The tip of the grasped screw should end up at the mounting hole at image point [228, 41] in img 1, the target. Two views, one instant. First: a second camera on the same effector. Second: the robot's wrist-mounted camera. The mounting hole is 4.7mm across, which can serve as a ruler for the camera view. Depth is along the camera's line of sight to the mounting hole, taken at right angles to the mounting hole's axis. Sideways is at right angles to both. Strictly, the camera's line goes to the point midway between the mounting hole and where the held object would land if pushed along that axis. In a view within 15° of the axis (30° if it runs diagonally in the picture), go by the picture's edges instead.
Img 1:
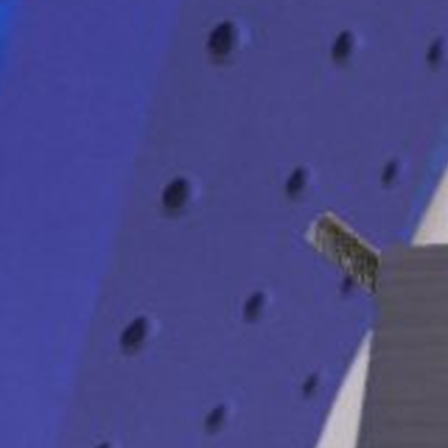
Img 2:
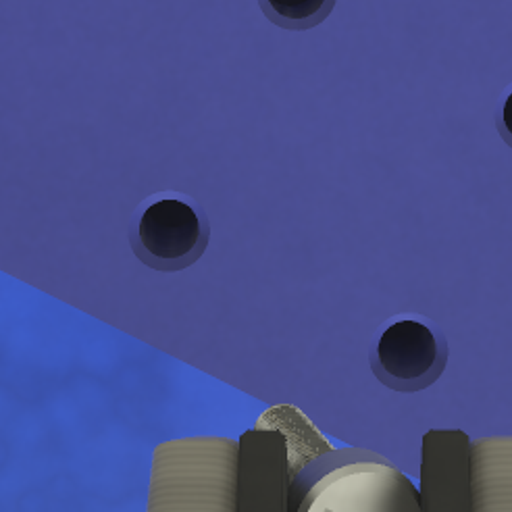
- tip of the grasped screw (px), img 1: [318, 226]
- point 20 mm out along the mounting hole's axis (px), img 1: [339, 116]
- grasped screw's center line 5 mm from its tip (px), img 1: [352, 253]
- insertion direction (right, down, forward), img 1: [-0.73, -0.47, 0.50]
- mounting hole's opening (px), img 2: [169, 231]
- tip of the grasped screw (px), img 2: [281, 433]
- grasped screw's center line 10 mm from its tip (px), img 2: [315, 476]
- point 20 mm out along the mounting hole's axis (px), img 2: [161, 294]
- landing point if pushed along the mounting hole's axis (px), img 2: [269, 329]
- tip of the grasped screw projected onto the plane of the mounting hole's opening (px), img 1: [182, 121]
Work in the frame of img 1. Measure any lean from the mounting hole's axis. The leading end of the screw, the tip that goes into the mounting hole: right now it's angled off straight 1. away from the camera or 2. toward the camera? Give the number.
2
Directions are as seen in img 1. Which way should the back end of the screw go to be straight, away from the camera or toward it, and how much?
Toward the camera, 10 degrees.
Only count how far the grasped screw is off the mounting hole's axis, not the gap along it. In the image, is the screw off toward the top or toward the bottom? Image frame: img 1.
Bottom
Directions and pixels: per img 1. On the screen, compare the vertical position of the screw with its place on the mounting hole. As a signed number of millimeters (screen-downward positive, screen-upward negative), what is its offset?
+11.0 mm
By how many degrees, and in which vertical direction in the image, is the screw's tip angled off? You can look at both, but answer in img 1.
2° up
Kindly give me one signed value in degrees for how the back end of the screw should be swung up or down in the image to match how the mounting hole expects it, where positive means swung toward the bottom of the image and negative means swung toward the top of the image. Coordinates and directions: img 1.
-2°
